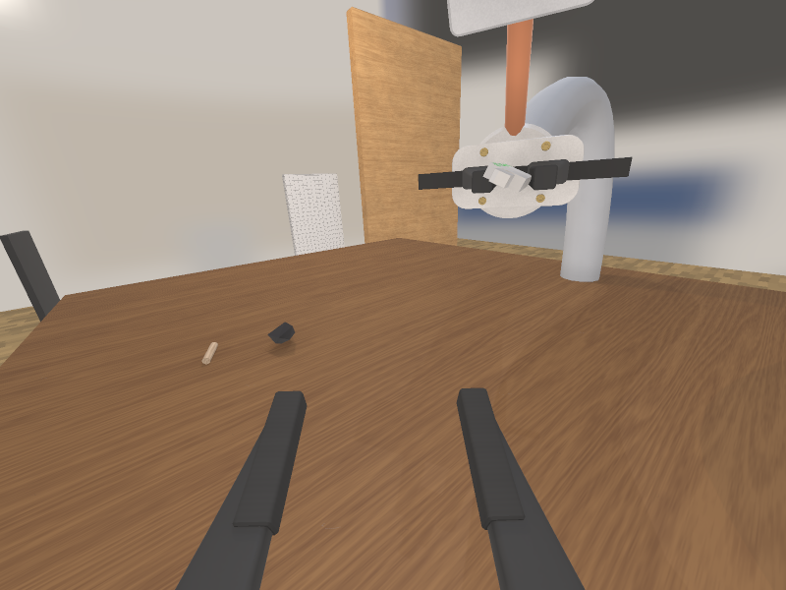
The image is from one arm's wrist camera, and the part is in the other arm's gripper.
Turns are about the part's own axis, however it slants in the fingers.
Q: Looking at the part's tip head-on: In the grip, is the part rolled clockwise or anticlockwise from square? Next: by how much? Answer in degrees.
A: clockwise, 27°

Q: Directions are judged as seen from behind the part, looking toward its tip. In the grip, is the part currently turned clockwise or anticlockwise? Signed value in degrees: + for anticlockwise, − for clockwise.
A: 27

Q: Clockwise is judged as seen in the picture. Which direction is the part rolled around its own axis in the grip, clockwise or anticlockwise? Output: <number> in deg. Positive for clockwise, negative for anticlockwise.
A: 27

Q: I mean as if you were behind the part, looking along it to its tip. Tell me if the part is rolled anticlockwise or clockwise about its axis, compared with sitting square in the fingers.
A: anticlockwise
